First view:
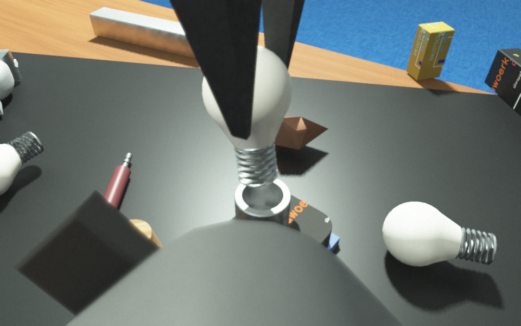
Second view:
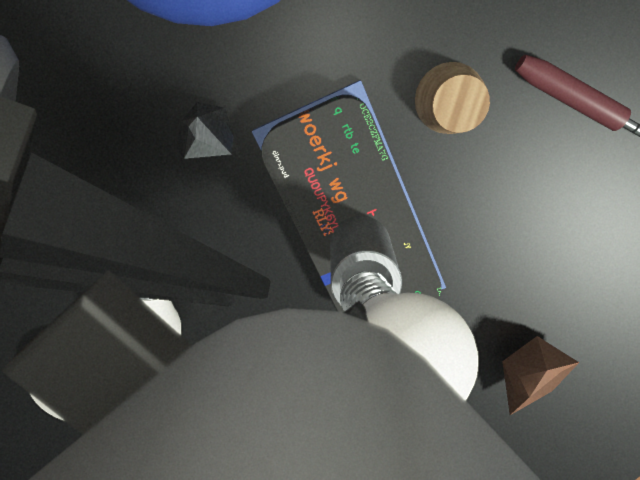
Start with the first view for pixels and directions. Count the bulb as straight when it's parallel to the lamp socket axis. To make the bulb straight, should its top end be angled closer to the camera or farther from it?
It should be angled closer to the camera.
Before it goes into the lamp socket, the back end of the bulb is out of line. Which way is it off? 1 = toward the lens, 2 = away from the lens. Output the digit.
2
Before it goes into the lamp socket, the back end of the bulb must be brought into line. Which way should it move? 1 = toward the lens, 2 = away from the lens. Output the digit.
1
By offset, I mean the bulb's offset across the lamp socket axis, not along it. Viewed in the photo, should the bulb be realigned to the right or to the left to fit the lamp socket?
Right
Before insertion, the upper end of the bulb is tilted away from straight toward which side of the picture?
Left
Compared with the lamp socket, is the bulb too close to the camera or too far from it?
Too close
